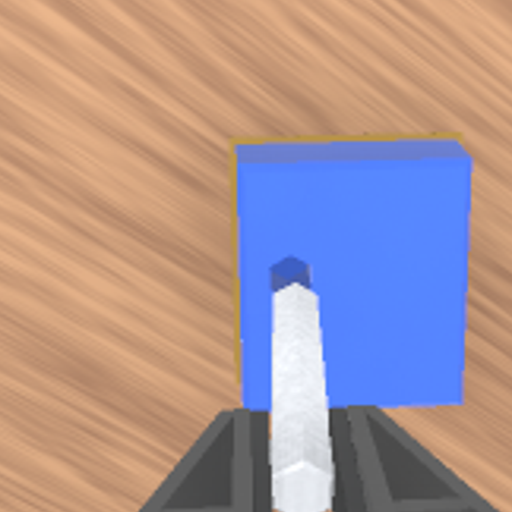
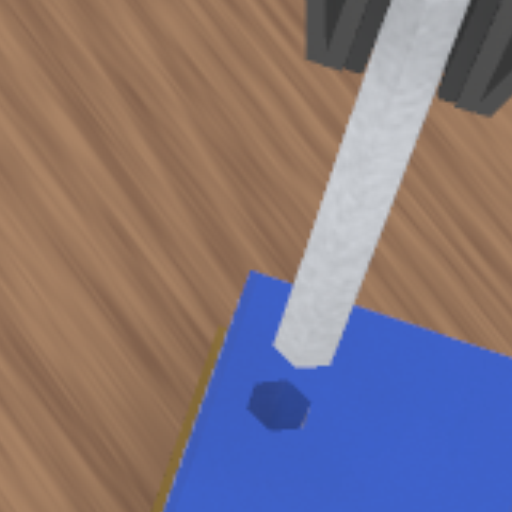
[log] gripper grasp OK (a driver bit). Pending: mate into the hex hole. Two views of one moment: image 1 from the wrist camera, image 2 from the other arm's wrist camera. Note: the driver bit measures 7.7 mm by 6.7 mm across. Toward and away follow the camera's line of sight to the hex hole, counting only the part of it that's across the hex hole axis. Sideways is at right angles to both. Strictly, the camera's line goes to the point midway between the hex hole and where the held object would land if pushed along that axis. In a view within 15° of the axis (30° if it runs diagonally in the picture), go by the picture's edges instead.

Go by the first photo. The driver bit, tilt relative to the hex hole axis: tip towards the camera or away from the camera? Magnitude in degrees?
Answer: 0.9° away
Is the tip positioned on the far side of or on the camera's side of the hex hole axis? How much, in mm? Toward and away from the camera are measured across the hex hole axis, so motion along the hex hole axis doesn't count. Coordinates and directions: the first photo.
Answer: 0 mm
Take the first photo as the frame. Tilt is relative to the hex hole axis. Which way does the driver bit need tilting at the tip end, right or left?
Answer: Left
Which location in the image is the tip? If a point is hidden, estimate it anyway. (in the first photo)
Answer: [294, 304]
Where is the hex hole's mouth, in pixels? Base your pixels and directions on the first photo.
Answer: [290, 277]
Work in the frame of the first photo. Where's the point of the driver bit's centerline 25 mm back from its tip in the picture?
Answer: [297, 378]
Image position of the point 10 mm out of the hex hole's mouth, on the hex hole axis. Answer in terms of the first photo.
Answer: [294, 301]
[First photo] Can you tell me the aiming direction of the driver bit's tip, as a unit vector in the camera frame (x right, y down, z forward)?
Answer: [-0.02, -0.26, 0.97]
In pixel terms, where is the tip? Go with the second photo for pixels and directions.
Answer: [305, 346]
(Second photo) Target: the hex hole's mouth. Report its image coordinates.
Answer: [279, 405]
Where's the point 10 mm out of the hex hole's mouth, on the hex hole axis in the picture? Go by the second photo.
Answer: [302, 352]
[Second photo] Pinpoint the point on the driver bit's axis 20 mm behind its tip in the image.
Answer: [350, 221]
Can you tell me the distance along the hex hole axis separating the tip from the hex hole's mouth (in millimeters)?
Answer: 11
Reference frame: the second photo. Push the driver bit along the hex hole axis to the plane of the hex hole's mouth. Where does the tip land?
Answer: [279, 405]
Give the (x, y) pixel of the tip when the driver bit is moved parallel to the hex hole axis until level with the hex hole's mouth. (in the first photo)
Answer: [290, 277]
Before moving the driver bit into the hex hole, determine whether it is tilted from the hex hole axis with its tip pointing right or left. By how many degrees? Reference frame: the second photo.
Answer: 2.8° right
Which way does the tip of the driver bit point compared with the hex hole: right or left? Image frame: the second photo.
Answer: Right
